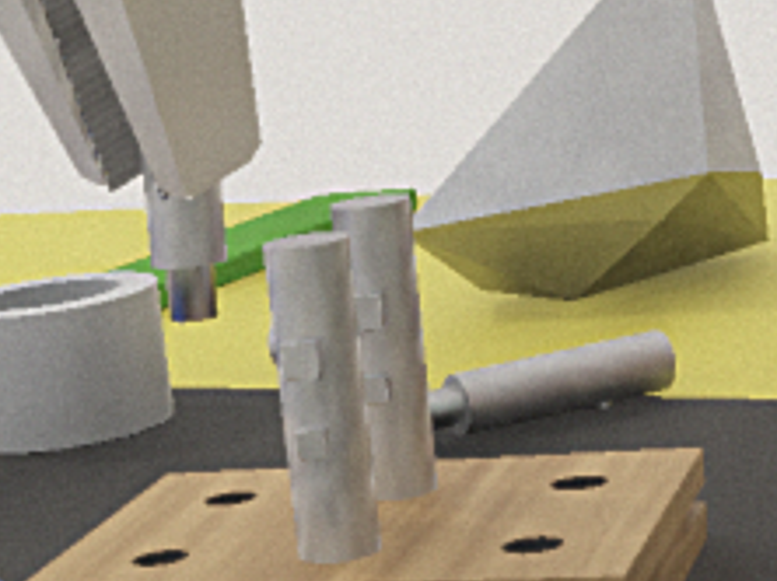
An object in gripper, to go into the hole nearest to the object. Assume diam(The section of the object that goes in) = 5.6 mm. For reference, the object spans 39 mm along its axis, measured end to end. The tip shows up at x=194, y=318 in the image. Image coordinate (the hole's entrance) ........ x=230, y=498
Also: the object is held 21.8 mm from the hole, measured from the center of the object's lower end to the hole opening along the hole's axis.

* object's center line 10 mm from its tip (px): x=186, y=230
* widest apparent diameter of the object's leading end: 49 px
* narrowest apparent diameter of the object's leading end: 7 px
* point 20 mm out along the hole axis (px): x=209, y=330
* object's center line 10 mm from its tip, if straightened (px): x=183, y=231
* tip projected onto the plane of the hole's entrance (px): x=217, y=502
